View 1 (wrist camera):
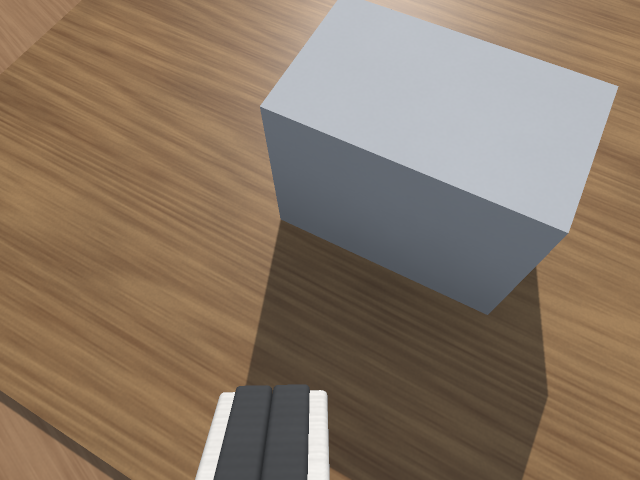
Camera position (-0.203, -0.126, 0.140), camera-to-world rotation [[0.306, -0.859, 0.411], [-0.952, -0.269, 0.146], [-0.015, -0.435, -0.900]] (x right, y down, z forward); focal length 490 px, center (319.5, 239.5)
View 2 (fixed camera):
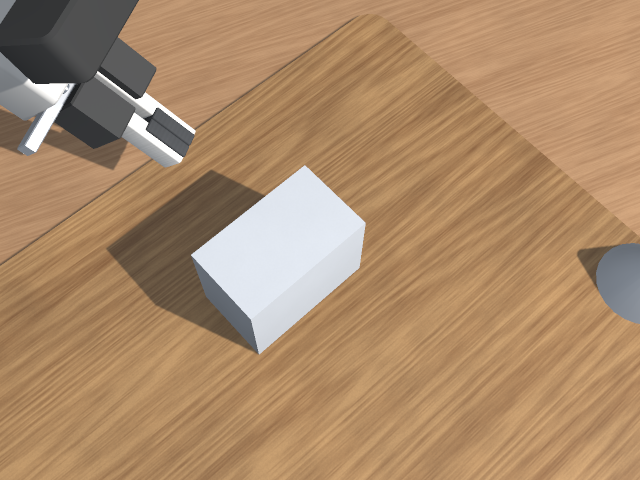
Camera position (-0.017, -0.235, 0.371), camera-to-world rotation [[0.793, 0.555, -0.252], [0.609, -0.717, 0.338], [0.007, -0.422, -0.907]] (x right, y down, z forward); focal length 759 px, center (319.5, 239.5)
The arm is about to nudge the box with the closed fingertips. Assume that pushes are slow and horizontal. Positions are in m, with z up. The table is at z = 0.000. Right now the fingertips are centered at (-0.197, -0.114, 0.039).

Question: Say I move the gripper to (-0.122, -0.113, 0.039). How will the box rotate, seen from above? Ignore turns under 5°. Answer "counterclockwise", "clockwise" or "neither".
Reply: clockwise
